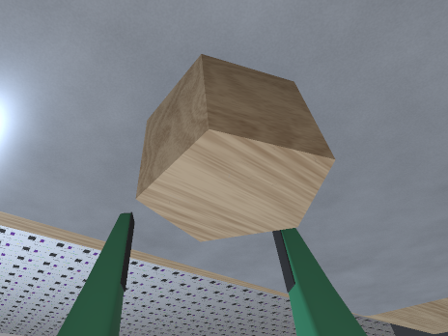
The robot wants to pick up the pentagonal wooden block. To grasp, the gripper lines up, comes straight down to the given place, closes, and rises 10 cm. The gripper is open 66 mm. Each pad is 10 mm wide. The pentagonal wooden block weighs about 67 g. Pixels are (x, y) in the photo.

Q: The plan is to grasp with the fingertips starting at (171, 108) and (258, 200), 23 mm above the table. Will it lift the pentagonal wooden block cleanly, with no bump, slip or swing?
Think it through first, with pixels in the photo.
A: Way in: clear.
The fingers overlap it by 19 mm from their tips.
Width at the pads: 57 mm
Once gripped, the pads press on it about 20° from head-on.
Weight: about 67 g
Center of mass: (227, 153), 3 mm horizontally from the middle of where it's gripped
The pads can hold that.
Answer: Yes.
